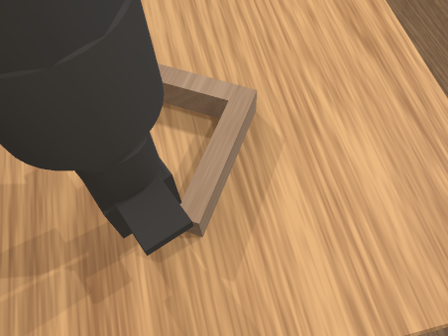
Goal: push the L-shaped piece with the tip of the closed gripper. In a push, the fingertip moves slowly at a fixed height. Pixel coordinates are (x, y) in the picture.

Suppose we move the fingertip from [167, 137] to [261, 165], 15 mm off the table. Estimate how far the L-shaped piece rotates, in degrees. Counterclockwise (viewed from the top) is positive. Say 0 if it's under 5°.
22
